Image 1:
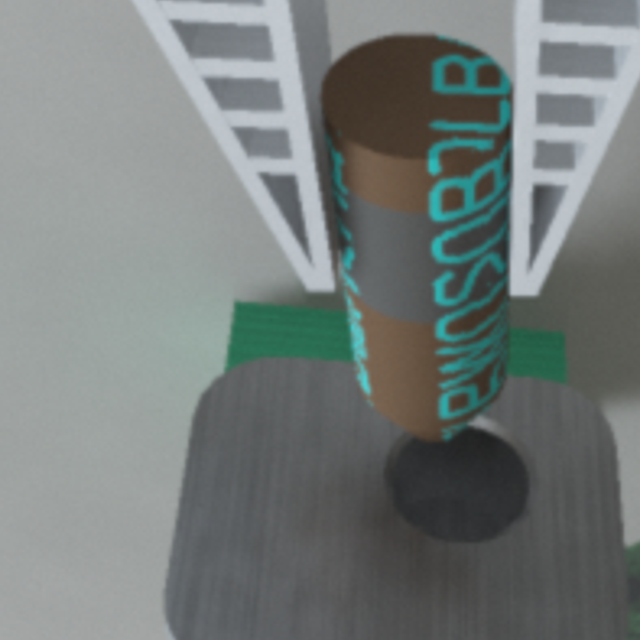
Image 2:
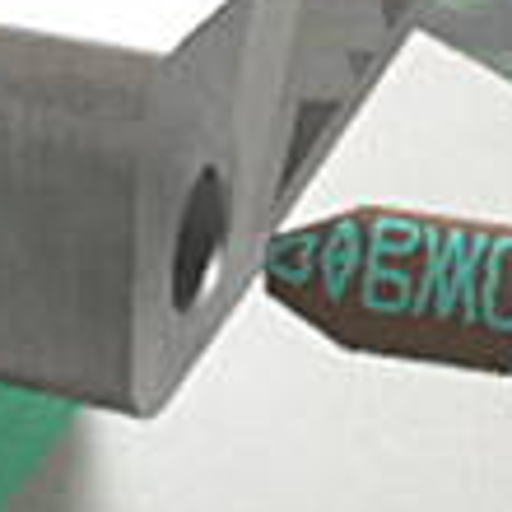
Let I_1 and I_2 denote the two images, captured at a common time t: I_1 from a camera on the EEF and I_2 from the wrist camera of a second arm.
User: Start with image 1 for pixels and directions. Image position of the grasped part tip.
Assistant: [435, 419]
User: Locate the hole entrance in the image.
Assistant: [462, 476]
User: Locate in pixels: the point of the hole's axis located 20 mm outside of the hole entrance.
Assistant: [481, 393]
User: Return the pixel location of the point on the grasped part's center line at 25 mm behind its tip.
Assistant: [429, 303]
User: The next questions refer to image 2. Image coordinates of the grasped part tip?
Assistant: [267, 264]
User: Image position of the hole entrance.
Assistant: [203, 240]
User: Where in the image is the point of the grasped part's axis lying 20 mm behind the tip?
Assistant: [417, 287]
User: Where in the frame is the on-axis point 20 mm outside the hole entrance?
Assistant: [351, 273]
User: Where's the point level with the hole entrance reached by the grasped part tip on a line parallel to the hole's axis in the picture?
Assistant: [214, 252]
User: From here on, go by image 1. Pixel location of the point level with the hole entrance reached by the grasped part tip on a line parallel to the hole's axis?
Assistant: [429, 449]
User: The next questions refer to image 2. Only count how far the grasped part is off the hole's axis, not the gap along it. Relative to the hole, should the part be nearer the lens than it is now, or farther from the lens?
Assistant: Nearer
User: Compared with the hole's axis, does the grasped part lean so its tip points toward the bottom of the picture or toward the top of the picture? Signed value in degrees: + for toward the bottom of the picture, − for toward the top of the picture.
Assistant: 4
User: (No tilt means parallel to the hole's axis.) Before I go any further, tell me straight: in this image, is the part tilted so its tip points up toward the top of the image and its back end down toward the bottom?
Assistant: No
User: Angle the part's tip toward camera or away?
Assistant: away
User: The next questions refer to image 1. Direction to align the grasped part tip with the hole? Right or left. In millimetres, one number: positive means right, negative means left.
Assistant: 5.4
